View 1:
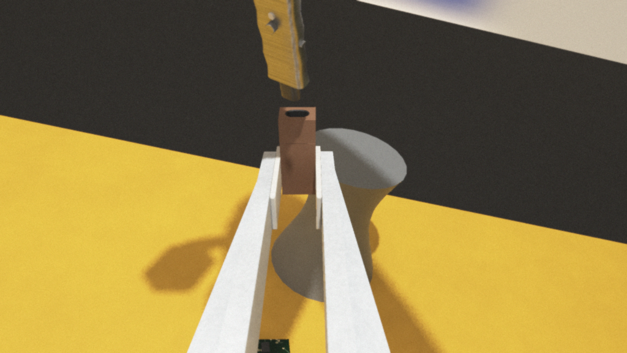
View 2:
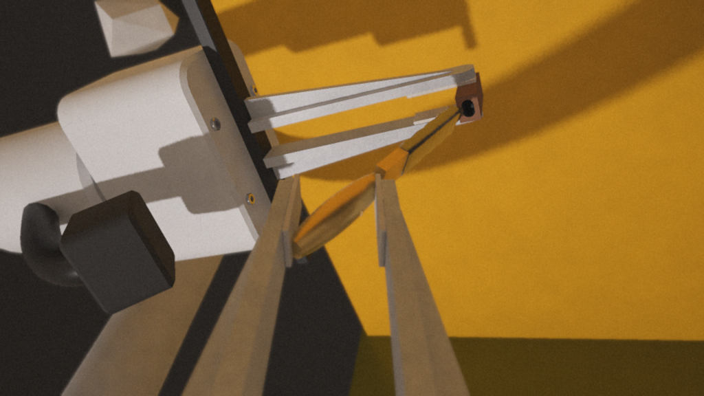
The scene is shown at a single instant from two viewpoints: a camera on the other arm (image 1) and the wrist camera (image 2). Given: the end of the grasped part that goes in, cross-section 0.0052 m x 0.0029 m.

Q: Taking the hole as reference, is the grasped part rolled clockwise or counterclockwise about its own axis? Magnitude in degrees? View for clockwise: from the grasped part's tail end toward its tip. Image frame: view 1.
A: clockwise, 32°
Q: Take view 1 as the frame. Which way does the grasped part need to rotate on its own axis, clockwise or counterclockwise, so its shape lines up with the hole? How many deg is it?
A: counterclockwise, 32°
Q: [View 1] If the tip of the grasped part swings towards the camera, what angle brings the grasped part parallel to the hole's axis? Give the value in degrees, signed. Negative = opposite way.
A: 20
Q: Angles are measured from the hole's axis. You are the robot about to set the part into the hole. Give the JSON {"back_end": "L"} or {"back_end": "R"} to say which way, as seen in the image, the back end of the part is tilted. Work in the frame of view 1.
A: {"back_end": "L"}
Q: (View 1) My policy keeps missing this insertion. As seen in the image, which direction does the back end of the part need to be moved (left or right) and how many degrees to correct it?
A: Right, 5 degrees
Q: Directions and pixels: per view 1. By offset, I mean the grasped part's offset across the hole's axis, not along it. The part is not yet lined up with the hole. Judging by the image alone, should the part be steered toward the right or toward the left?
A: Toward the right
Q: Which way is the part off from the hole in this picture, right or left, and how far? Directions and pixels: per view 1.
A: Left, 1 mm
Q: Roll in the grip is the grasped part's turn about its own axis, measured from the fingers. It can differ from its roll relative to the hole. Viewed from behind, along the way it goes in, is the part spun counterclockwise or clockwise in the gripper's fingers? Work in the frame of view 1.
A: clockwise
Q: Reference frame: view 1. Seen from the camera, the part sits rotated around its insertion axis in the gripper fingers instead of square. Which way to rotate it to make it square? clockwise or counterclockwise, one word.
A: counterclockwise
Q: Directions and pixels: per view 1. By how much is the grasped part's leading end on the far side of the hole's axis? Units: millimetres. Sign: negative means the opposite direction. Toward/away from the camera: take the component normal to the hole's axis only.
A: -3
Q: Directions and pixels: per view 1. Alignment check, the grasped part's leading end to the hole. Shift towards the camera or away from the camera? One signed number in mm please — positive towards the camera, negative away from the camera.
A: -3
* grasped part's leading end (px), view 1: [291, 95]
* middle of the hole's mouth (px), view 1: [297, 113]
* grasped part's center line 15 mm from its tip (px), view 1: [283, 46]
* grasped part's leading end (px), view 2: [458, 113]
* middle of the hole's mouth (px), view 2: [468, 108]
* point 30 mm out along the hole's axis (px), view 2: [462, 145]
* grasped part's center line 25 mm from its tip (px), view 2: [422, 143]
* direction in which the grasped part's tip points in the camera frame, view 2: [0.58, -0.47, 0.66]
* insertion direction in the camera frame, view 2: [0.25, -0.52, 0.82]
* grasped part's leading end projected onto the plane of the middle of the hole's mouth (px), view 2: [459, 106]
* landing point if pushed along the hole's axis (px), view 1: [292, 118]
